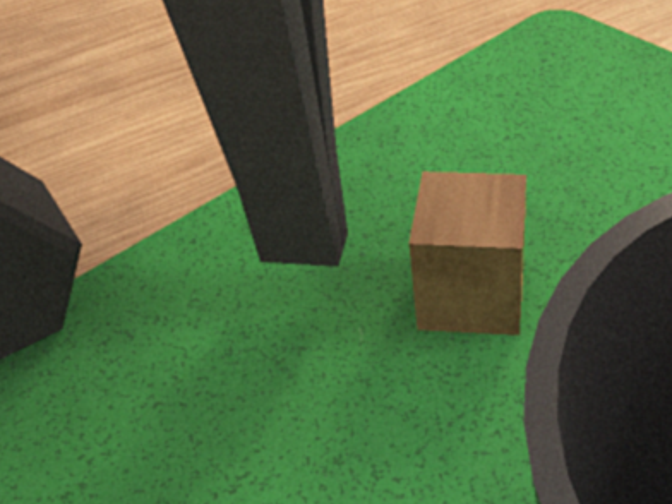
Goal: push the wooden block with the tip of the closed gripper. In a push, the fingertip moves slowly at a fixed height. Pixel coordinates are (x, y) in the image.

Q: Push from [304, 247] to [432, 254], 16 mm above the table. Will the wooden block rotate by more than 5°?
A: No
